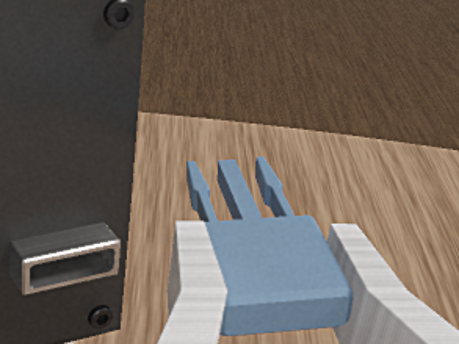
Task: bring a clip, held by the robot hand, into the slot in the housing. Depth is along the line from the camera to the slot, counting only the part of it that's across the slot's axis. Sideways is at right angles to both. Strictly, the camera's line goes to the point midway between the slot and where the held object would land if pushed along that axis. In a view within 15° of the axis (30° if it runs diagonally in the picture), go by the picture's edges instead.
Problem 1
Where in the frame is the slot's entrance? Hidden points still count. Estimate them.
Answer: (72, 268)
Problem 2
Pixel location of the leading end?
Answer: (225, 169)
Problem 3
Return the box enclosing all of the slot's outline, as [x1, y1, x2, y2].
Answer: [29, 249, 114, 287]
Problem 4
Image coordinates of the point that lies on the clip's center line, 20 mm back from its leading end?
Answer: (249, 223)
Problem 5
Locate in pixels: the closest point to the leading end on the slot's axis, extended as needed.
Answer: (82, 281)
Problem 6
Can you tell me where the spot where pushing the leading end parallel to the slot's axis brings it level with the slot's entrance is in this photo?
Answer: (212, 158)
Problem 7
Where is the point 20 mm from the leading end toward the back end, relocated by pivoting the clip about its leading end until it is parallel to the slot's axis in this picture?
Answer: (287, 220)
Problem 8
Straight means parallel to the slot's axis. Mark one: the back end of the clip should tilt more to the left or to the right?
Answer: right
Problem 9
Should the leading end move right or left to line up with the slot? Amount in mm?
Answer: 34 mm left
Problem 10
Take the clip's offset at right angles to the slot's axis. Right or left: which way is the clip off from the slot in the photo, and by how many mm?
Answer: Right, 34 mm
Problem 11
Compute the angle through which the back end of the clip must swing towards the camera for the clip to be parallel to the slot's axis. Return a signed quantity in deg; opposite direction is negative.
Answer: -14
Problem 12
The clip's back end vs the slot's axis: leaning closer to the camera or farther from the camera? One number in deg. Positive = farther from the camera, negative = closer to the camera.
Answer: -14
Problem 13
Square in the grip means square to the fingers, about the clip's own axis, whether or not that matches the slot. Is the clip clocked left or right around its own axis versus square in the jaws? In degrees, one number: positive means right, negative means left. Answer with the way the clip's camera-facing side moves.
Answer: -5
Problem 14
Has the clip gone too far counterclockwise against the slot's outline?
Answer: Yes
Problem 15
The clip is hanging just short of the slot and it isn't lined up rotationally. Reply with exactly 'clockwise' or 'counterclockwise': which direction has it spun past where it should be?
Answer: counterclockwise
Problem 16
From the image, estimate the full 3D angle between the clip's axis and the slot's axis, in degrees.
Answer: 21
